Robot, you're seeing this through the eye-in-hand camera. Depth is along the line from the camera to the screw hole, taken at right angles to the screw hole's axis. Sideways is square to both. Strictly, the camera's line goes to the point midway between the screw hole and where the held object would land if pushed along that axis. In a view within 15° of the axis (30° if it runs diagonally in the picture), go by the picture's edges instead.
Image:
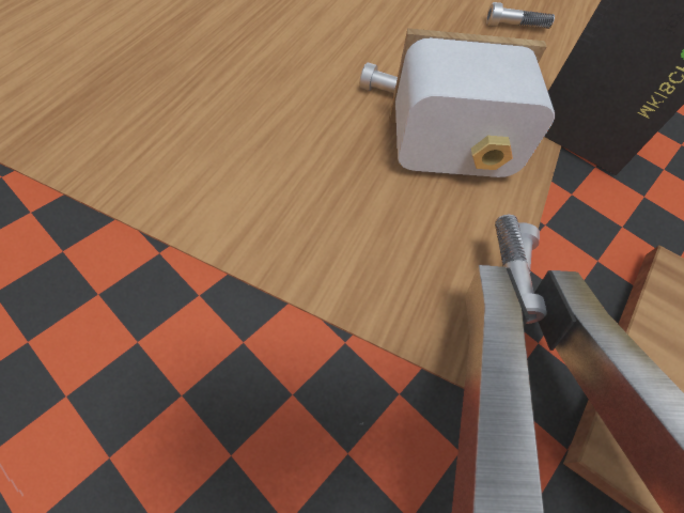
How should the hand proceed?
It's lined up and straight, so slide it straight in.
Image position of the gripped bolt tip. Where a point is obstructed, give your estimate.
(505, 220)
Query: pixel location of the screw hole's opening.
(492, 157)
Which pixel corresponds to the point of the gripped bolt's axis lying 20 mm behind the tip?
(515, 268)
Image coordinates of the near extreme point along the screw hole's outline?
(491, 150)
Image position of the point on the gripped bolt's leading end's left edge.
(494, 222)
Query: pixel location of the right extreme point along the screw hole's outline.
(503, 154)
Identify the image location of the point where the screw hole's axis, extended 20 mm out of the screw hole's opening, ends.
(500, 196)
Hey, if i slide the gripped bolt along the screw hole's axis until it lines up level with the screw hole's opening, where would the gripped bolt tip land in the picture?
(493, 157)
